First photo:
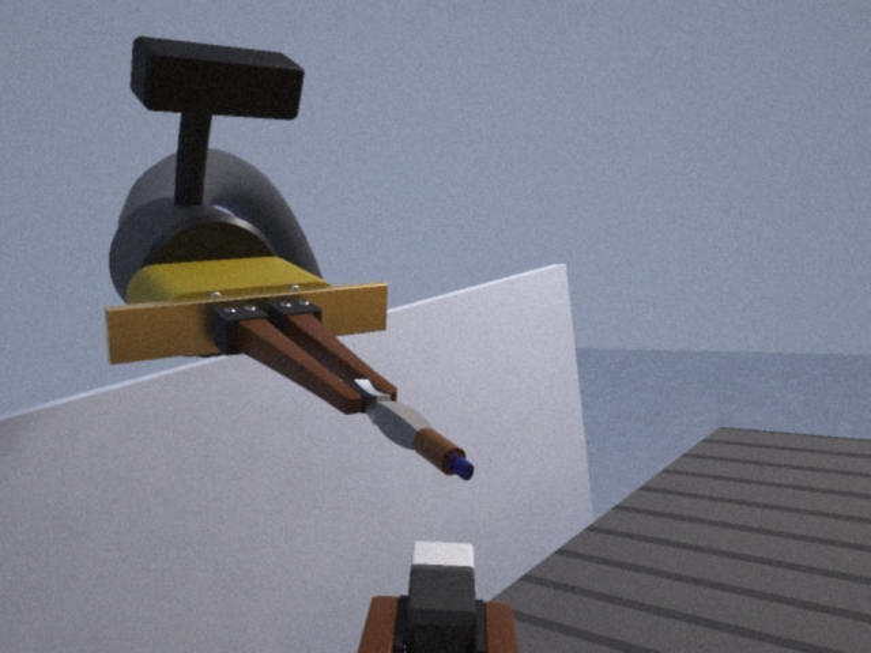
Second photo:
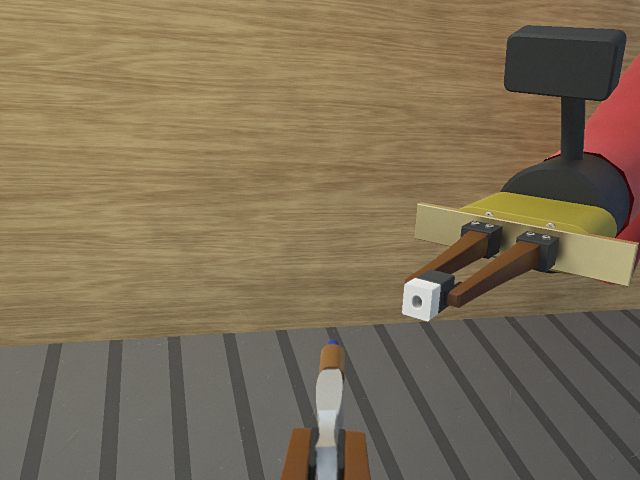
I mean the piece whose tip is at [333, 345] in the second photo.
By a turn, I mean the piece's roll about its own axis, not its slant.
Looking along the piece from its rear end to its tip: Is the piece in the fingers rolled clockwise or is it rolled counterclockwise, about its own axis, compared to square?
Counterclockwise

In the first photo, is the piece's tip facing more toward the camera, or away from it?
Toward

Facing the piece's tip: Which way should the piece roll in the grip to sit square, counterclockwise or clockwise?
Counterclockwise
